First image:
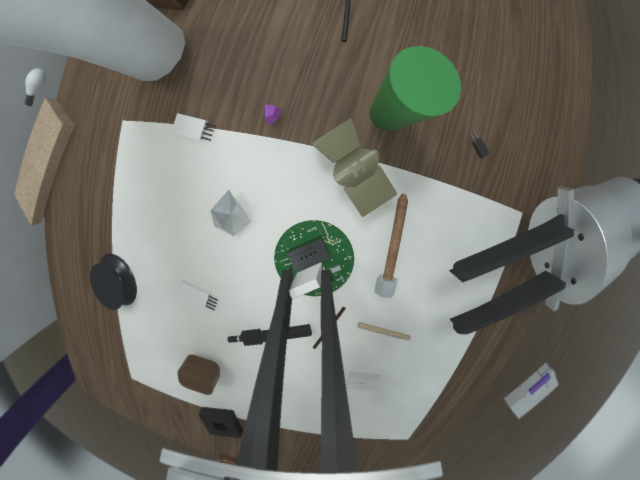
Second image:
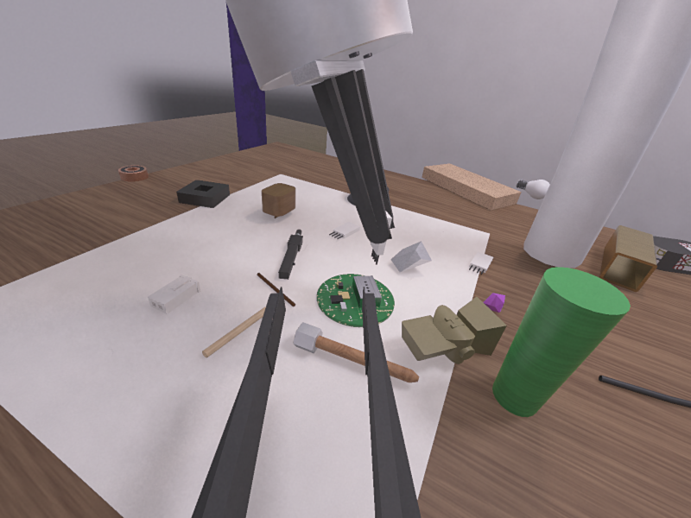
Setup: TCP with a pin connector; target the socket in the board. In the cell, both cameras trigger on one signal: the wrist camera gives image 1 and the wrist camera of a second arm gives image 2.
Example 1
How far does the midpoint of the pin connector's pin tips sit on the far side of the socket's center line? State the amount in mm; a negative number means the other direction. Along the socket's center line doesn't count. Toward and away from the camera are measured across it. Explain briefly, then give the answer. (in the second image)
The second image: tip at (374, 260), socket at (367, 286)
The first image: tip at (312, 266), socket at (308, 255)
Let g be the gap along the axis, d the offset away from the second image's camera, and s the offset to the right in the second image
s ≈ 1.8 mm
In the second image it looks 18.3 mm out along the axis: 0.79 g + 0.61 d = 18.3
In the first image it looks 3.7 mm across the axis (right is positive): -0.96 d - 0.28 s = 3.7
Solving: g = 26.5 mm, d = -4.4 mm
=> -4.4

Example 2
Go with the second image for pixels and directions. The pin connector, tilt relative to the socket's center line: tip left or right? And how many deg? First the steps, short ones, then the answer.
Tip at (374, 260)
10 mm back along its center line: (376, 247)
If it were straight, that would be at (376, 247)
The difference has a component of 0.7 px right
At about 1.51 px/mm, that's 0.7 / 1.51 = 0.5 mm
Its back end leans asin(0.5 / 10) = 3° that way, so its tip points left
=> left, 3°

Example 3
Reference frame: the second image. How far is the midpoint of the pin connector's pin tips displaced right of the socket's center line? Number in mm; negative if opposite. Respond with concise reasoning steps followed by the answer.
Tip at (374, 260), socket at (367, 286)
Gap along the axis ≈ 26.4 mm
Pushed straight in, it lands at (368, 290)
Its miss has a component of 2.4 px right
Scale that way ≈ 1.37 px/mm
Offset = 2.4 / 1.37 = 1.8 mm
=> 1.8

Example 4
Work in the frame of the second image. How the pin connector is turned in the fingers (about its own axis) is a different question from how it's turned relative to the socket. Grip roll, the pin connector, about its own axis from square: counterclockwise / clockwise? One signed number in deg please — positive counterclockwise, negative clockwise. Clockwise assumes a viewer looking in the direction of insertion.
26
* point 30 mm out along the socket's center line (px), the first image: (305, 271)
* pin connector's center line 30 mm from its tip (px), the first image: (305, 285)
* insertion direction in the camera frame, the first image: [0.00, -0.26, 0.97]
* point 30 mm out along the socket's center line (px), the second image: (372, 252)
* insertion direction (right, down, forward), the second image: [-0.10, 0.83, 0.55]
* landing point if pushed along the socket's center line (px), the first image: (314, 252)

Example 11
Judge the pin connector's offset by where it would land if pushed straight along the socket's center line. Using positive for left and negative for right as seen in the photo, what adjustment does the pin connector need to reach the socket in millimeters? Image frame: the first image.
+3.8 mm

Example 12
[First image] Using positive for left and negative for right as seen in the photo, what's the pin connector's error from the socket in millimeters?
-3.8 mm
